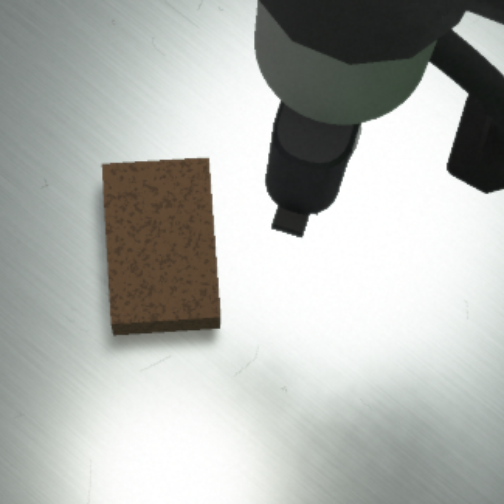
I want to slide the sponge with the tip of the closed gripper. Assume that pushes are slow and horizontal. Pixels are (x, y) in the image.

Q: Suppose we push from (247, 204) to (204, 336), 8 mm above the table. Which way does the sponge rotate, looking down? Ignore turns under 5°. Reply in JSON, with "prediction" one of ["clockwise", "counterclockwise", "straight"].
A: {"prediction": "clockwise"}
